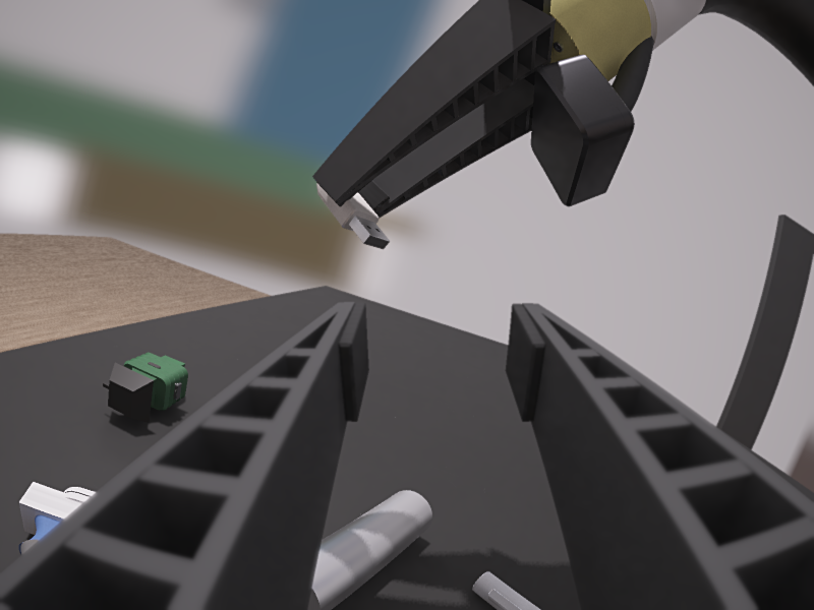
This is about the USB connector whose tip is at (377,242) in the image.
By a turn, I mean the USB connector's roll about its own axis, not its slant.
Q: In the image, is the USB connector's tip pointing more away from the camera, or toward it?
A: toward
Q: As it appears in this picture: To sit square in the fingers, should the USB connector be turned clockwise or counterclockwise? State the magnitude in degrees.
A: 24 deg clockwise
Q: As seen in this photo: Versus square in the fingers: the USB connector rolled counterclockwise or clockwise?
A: counterclockwise
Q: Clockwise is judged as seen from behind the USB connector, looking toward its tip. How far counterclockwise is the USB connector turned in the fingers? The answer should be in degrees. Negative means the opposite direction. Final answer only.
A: -24
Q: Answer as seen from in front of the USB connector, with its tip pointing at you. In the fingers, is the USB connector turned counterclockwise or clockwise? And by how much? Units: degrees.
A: 24 deg counterclockwise
